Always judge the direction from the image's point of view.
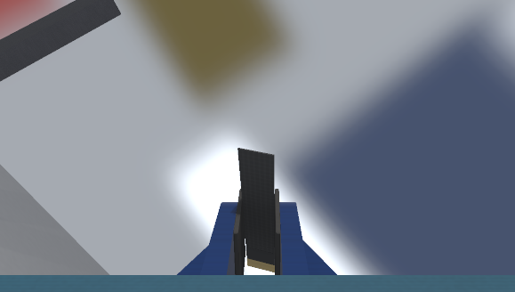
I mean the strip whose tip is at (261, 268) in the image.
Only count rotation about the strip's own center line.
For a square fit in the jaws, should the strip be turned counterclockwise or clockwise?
Counterclockwise
